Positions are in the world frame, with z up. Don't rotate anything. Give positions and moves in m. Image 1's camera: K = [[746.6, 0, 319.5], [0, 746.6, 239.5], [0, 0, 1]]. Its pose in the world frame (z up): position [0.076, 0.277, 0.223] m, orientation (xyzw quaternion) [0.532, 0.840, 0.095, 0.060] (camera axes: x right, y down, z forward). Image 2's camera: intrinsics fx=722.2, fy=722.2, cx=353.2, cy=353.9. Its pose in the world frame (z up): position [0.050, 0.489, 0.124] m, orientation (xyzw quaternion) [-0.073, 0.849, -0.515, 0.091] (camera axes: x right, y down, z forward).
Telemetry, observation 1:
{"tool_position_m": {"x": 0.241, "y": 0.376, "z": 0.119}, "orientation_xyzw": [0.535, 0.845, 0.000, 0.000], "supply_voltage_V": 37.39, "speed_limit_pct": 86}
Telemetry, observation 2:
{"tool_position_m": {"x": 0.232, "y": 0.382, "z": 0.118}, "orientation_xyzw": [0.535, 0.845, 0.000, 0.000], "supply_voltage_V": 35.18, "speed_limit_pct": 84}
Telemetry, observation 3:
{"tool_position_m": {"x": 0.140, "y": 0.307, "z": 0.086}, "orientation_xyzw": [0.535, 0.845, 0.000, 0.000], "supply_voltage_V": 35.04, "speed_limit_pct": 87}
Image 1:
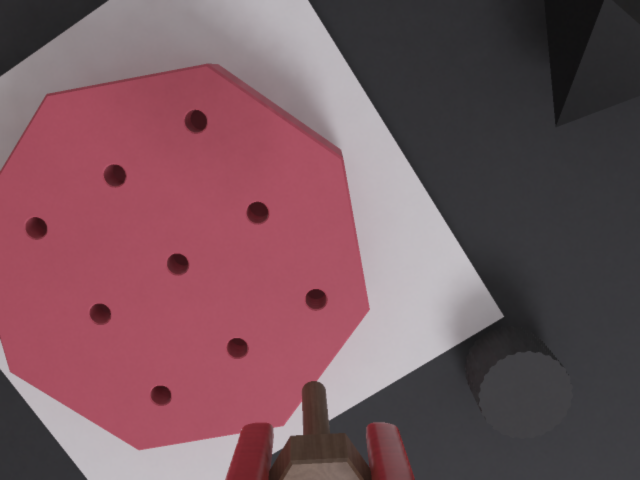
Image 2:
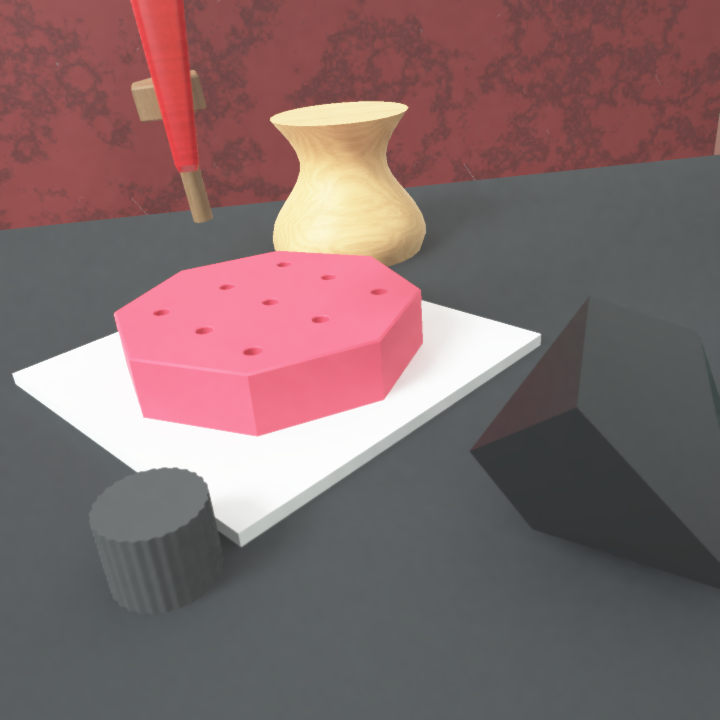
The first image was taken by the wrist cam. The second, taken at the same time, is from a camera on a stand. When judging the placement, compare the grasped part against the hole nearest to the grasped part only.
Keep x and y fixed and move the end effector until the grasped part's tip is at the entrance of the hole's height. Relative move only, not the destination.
{"x": 0.000, "y": 0.000, "z": -0.043}
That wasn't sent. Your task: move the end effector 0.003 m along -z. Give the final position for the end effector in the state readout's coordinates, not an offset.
{"x": 0.140, "y": 0.307, "z": 0.083}
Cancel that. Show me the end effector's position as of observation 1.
{"x": 0.241, "y": 0.376, "z": 0.119}
